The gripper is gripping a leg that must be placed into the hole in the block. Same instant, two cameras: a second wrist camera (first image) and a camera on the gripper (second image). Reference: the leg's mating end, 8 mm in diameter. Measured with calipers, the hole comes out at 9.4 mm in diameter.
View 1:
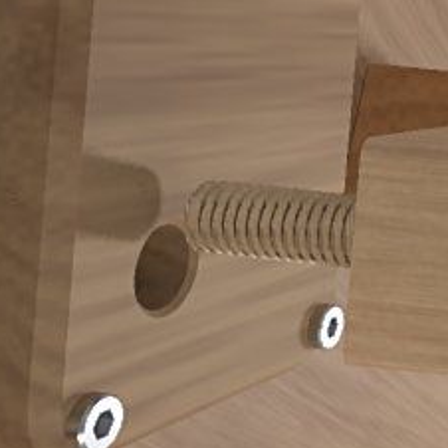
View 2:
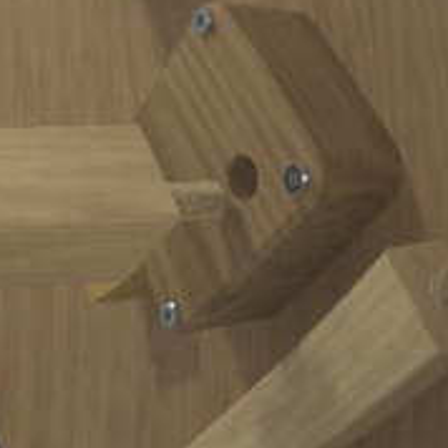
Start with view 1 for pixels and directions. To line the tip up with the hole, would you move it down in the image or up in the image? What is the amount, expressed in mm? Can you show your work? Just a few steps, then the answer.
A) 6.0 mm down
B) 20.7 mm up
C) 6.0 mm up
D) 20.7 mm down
Tip at [205, 214], hole at [167, 268]
Gap along the axis ≈ 3.8 mm
Pushed straight in, it lands at [171, 211]
Its miss has a component of 57.2 px up in the image
Scale that way ≈ 9.5 px/mm
Offset = 57.2 / 9.5 = 6.0 mm
So: A
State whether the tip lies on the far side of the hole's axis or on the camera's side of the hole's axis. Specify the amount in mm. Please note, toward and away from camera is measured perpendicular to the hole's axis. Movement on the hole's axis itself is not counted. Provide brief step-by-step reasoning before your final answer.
View 1: tip at [205, 214], hole at [167, 268]
View 2: tip at [213, 199], hole at [240, 179]
Let g be the gap along the axis, d the offset away from view 1's camera, and s the offset downward in view 1
s ≈ -6.0 mm
In view 1 it looks 2.3 mm out along the axis: 0.84 g + 0.54 d + 0.01 s = 2.3
In view 2 it looks 3.9 mm across the axis (down is positive): -0.91 d - 0.41 s = 3.9
Solving: g = 3.8 mm, d = -1.6 mm
So: 1.6 mm to the camera's side
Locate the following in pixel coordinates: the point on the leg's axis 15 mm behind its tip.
[340, 229]
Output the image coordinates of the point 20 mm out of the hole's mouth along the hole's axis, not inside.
[348, 287]
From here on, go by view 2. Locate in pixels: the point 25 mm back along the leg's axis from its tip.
[120, 204]
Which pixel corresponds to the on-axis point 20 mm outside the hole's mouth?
[169, 182]
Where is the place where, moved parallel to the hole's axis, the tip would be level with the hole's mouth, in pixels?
[226, 198]
